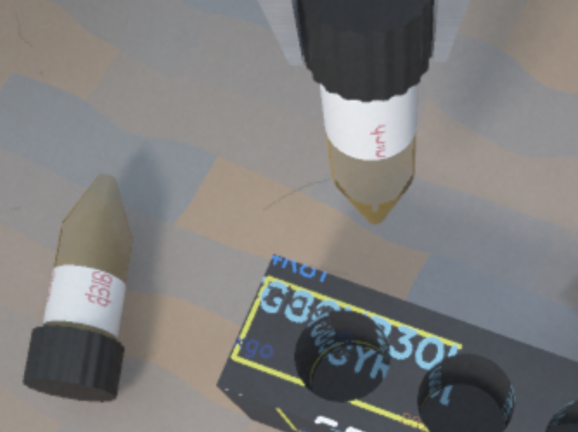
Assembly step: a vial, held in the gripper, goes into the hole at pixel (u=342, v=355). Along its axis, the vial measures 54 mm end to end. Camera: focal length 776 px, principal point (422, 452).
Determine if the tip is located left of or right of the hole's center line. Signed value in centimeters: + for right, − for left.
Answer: +1.31

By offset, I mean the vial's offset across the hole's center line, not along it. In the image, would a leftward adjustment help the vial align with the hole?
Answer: Yes

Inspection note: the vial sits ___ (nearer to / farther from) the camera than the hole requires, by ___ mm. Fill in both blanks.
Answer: Farther from, 27.6 mm

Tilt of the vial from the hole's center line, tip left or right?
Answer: left

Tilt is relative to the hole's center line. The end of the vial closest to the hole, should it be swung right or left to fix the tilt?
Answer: It should be swung right.

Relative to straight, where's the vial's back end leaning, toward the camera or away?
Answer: It's leaning away from the camera.

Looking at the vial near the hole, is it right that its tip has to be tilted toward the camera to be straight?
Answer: No

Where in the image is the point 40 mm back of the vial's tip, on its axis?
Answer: (368, 61)

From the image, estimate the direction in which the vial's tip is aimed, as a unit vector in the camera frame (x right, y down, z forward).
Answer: [-0.03, 0.34, 0.94]

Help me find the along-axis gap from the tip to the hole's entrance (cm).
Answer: 0.16 cm

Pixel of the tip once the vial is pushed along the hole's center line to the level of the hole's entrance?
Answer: (375, 219)
